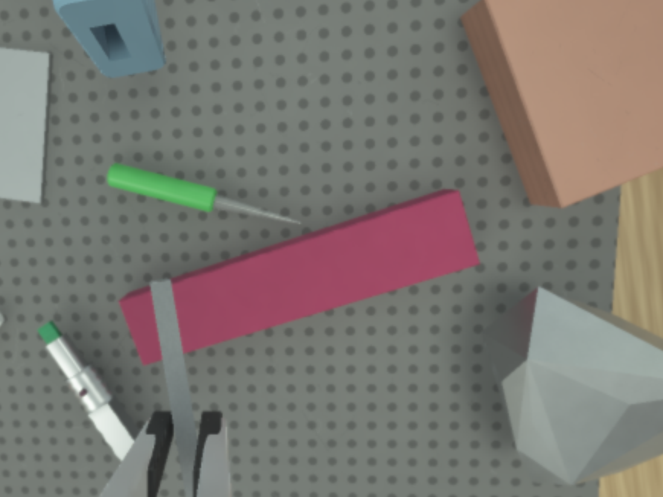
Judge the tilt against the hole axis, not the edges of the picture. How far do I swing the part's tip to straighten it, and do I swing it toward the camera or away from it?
2°, toward the camera

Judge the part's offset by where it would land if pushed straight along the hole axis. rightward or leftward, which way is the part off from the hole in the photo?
rightward

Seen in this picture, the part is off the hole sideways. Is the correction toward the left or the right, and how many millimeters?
Toward the left, 0.7 mm

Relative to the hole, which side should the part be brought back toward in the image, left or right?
Left

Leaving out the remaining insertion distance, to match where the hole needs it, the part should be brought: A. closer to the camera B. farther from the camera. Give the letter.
A

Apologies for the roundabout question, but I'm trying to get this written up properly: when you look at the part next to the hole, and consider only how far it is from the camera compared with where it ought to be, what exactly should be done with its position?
Move it closer to the camera

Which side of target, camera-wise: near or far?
Far.
